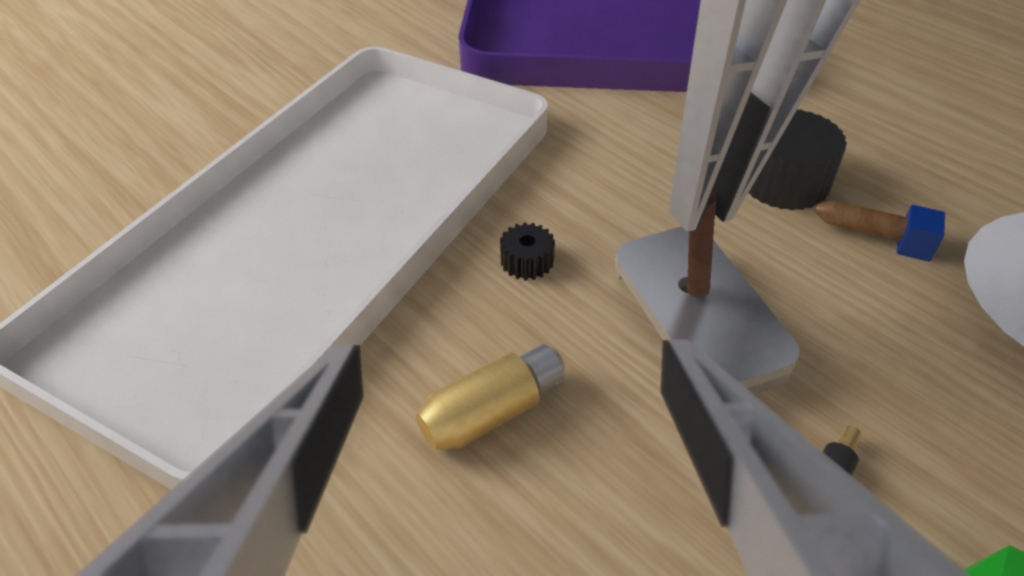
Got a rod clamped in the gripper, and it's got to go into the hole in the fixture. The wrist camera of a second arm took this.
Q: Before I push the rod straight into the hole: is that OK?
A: No. Tilt the rod's top 7° right and 5° farther from the camera, pivoting on its tip. Shift the rod 3.3 mm left and 3.4 mm farther from the camera. Then guide it straight in.
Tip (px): (698, 289)
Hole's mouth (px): (689, 285)
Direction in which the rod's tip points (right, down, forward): [0.15, 0.65, 0.75]
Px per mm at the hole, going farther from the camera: 2.0
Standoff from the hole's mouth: 2.5 mm
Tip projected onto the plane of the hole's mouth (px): (697, 293)
